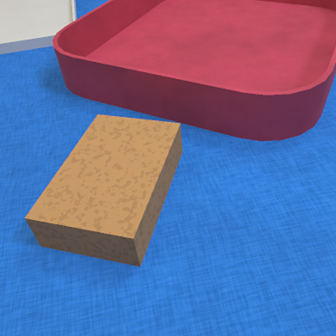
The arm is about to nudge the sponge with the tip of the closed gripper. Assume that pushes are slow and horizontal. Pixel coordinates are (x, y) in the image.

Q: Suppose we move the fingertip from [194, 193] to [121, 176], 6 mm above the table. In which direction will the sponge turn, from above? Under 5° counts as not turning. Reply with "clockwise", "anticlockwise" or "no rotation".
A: anticlockwise

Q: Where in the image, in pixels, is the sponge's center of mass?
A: [116, 179]

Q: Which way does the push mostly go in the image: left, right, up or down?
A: left
